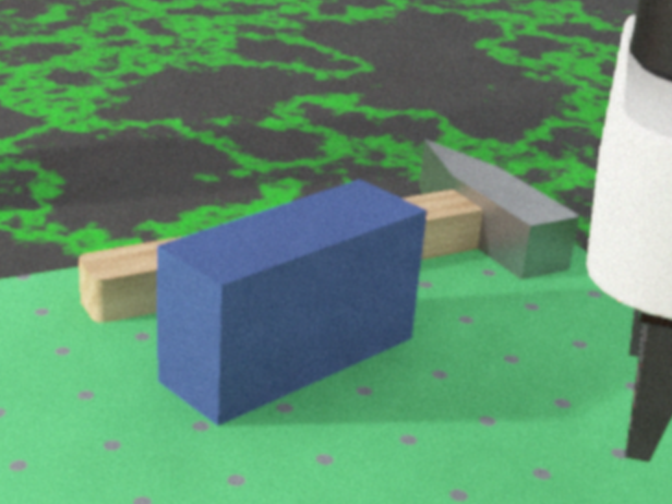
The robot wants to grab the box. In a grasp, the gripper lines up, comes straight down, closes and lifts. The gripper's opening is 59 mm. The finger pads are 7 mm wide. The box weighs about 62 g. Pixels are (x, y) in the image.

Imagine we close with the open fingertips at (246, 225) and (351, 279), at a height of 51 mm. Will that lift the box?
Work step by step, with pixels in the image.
Way in: clear.
The fingers overlap it by 9 mm from their tips.
Width at the pads: 38 mm
Once gripped, the pads press on it head-on.
Weight: about 62 g
Center of mass: (293, 295), 3 mm horizontally from the middle of where it's gripped
The pads can hold that.
Answer: Yes
